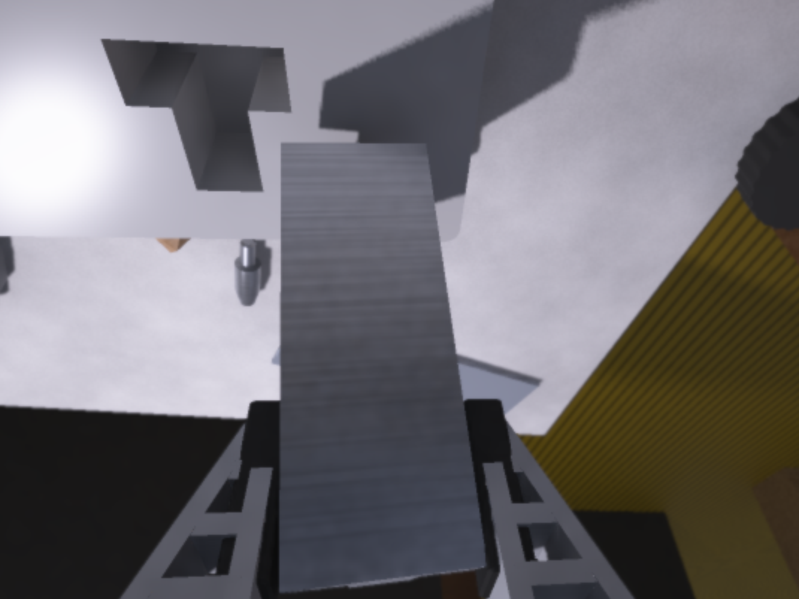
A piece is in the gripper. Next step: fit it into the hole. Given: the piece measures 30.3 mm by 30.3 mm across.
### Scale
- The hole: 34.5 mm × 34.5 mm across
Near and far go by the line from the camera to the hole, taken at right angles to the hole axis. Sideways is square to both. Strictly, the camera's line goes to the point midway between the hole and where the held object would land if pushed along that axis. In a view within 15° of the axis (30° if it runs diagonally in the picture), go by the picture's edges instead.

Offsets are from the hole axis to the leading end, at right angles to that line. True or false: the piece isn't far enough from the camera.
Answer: False

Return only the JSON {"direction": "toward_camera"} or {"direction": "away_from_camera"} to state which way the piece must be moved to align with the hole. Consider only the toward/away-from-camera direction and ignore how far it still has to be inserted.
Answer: {"direction": "toward_camera"}

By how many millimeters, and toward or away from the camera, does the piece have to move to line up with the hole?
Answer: 3 mm toward the camera.

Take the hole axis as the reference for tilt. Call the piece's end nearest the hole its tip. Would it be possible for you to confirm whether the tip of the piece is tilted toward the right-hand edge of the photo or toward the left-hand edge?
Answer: It is tilted toward the left-hand edge.

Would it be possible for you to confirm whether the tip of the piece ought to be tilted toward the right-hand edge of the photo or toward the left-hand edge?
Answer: It ought to be tilted toward the right-hand edge.

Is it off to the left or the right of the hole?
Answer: right

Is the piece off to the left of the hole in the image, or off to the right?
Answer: It's off to the right.

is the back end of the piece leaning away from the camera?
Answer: yes

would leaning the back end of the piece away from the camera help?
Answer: no
